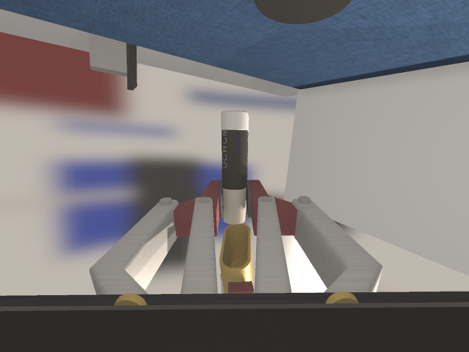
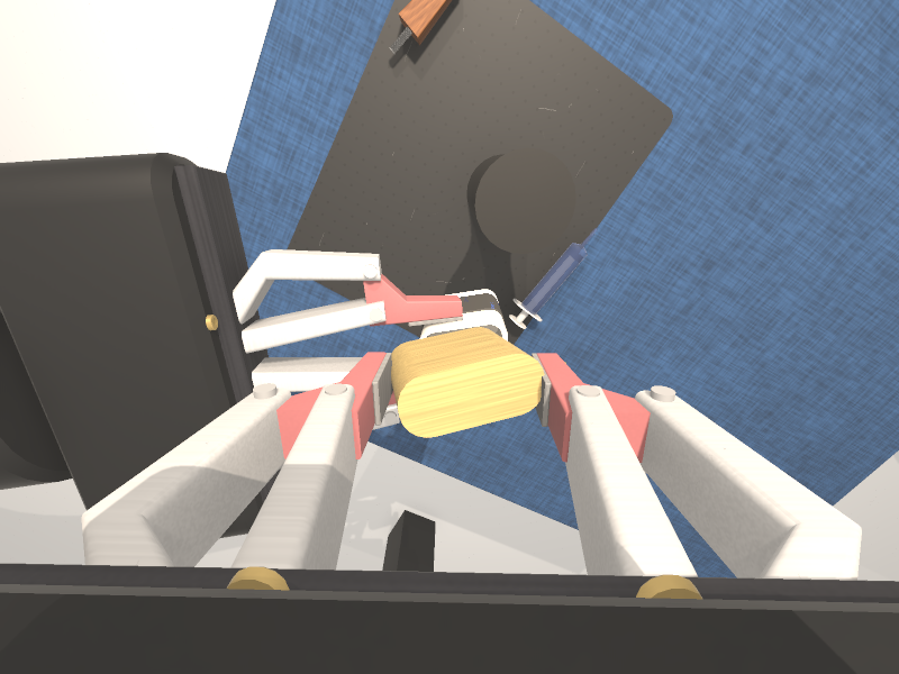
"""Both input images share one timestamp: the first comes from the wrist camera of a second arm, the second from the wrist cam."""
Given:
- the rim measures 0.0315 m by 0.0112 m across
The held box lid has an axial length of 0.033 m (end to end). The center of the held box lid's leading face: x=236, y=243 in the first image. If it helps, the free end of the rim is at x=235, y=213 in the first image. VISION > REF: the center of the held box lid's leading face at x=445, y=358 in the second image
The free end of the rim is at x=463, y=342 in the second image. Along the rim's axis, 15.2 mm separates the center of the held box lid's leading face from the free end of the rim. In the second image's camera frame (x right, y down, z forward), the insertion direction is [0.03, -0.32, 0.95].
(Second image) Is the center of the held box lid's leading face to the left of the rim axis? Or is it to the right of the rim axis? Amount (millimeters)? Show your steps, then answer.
Leading end at x=445, y=358, rim at x=463, y=342
Gap along the axis ≈ 15.2 mm
Pushed straight on, it lands at x=447, y=342
Its miss has a component of 15.7 px to the left
Scale that way ≈ 2.85 px/mm
Offset = 15.7 / 2.85 = 5.5 mm
=> 5.5 mm left

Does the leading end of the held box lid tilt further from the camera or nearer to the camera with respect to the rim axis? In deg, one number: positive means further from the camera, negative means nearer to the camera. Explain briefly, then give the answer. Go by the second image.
Leading end at x=445, y=358
30 mm back along its center line: x=470, y=390
If it were straight, that would be at x=441, y=403
The difference has a component of 12.0 px nearer to the camera
At about 3.69 px/mm, that's 12.0 / 3.69 = 3.3 mm
Its tail end leans asin(3.3 / 30) = 6° that way, so its leading end points further from the camera
=> 6

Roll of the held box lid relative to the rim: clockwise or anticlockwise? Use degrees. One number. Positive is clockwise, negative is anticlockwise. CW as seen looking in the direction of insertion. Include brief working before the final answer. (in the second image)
Across its leading end, its midline runs from x=389, y=370 to x=499, y=346
Matched to the rim, that would run from x=389, y=371 to x=499, y=345
So it's rolled about 0°
=> 0

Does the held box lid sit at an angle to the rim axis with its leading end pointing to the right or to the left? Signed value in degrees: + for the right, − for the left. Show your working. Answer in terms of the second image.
Leading end at x=445, y=358
30 mm back along its center line: x=470, y=390
If it were straight, that would be at x=441, y=403
The difference has a component of 28.7 px to the right
At about 4.09 px/mm, that's 28.7 / 4.09 = 7.0 mm
Its tail end leans asin(7.0 / 30) = 13° that way, so its leading end points to the left
=> -13

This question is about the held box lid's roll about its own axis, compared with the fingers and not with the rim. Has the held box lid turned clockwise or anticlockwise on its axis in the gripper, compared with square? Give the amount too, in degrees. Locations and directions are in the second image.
9° anticlockwise
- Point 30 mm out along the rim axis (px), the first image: x=235, y=261
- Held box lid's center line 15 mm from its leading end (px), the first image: x=238, y=263
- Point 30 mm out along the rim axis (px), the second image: x=463, y=377
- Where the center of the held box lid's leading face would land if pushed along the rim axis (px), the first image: x=236, y=216

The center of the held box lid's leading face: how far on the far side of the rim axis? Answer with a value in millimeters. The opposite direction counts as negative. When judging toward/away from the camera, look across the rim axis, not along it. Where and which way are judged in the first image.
-5.5
